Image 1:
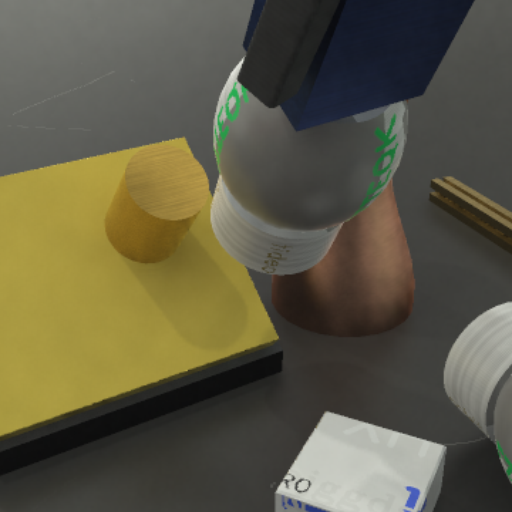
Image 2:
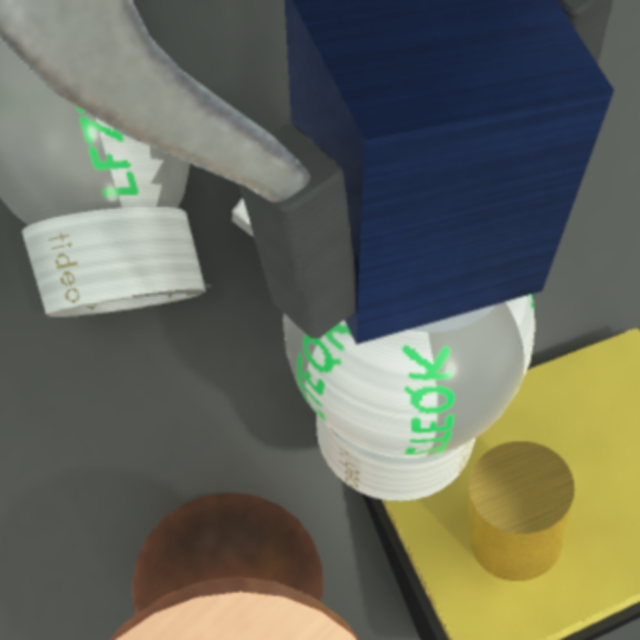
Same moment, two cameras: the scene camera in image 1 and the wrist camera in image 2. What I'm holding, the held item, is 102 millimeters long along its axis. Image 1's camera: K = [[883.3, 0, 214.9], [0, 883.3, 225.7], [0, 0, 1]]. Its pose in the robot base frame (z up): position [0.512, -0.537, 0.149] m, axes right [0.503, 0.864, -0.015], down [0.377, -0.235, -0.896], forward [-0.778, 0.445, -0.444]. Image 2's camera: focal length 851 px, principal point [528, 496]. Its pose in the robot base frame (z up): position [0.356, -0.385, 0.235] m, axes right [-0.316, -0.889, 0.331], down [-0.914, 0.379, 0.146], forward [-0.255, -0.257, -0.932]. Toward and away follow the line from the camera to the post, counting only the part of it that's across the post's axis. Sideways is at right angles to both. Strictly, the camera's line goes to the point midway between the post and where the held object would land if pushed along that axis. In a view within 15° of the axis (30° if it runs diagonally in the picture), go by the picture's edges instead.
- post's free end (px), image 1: [167, 181]
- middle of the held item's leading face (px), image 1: [272, 220]
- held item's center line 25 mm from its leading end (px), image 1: [293, 167]
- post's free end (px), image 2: [522, 486]
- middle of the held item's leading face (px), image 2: [396, 430]
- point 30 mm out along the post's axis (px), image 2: [529, 414]
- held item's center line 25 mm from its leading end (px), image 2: [404, 372]
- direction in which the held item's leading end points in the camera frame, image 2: [-0.20, 0.40, 0.89]
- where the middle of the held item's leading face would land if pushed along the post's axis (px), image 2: [398, 445]
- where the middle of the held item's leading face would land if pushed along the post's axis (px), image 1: [264, 231]
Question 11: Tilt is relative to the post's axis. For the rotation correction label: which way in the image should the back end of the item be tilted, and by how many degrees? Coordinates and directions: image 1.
Right, 9°
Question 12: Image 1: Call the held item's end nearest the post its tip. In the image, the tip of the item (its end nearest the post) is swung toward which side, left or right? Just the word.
right
